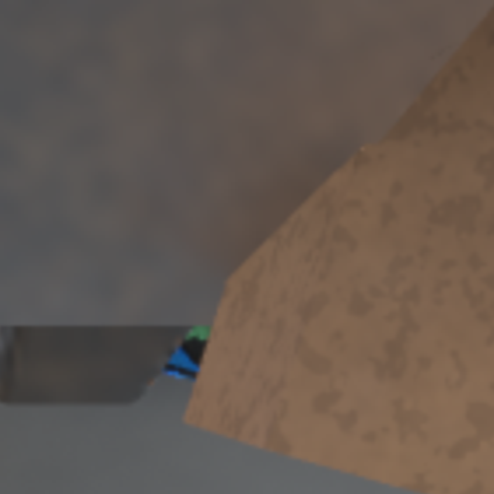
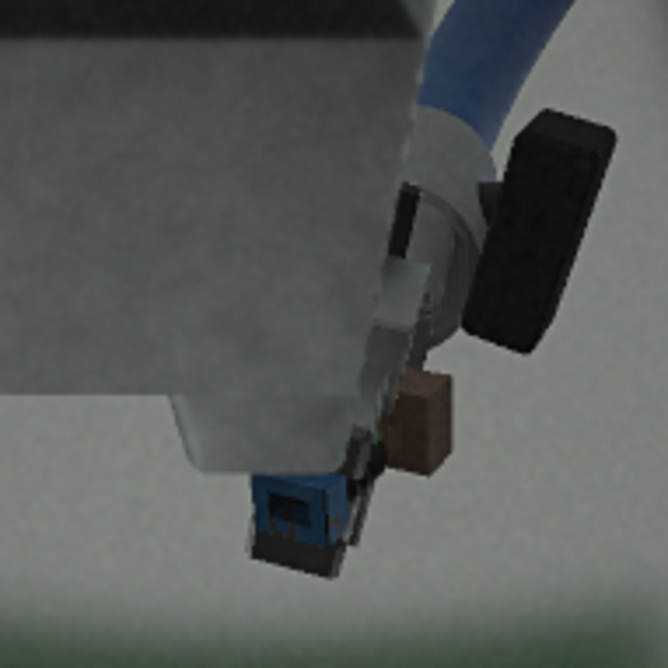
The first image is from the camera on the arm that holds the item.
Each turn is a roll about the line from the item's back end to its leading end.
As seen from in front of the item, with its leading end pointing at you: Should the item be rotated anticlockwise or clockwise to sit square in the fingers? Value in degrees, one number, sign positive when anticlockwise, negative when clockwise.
-16
